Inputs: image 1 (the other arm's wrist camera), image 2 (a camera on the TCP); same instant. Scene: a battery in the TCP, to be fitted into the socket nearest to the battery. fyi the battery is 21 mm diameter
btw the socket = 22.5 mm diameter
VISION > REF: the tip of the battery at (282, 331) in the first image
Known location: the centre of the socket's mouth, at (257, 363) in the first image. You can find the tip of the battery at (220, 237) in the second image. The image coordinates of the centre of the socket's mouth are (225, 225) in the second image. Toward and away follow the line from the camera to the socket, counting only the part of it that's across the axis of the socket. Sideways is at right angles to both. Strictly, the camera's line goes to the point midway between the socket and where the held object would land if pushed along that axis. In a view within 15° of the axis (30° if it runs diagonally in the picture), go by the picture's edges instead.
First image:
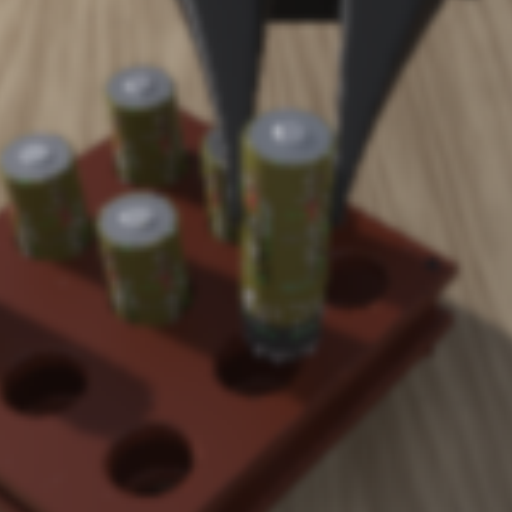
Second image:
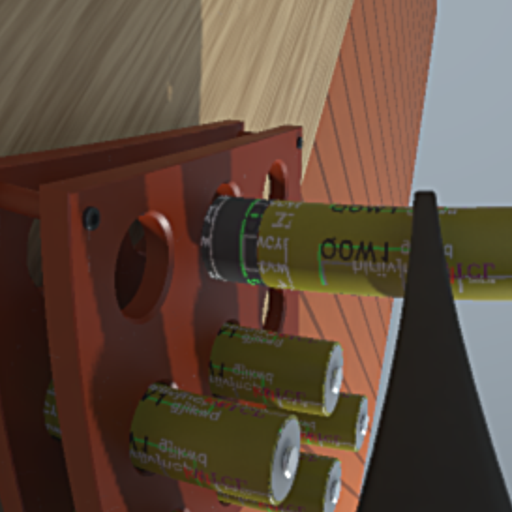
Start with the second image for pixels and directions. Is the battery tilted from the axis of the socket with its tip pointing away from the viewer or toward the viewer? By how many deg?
4° away
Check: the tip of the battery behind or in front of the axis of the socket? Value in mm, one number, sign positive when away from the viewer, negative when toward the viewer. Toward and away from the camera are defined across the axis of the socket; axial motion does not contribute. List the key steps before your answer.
The second image: tip at (220, 237), socket at (225, 225)
The first image: tip at (282, 331), socket at (257, 363)
Let g be the gap along the axis, d the offset away from the second image's camera, and s the offset downward in the second image
s ≈ 3.2 mm
In the second image it looks -0.7 mm out along the axis: 0.92 g + 0.39 d = -0.7
In the first image it looks 7.8 mm across the axis (right is positive): -0.9 d - 0.44 s = 7.8
Solving: g = 3.6 mm, d = -10.2 mm
Answer: -10.2
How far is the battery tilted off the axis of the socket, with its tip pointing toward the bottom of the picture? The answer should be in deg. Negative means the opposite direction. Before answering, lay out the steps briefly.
Tip at (220, 237)
50 mm back along its center line: (427, 252)
If it were straight, that would be at (428, 261)
The difference has a component of 8.3 px toward the top of the picture
At about 4.37 px/mm, that's 8.3 / 4.37 = 1.9 mm
Its back end leans asin(1.9 / 50) = 2° that way, so its tip points toward the bottom of the picture
Answer: +2
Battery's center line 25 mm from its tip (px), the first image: (285, 268)
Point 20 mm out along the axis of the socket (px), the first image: (252, 314)
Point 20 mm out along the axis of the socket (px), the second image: (298, 235)
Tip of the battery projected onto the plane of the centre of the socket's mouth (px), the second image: (207, 235)
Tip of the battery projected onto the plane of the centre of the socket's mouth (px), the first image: (283, 339)
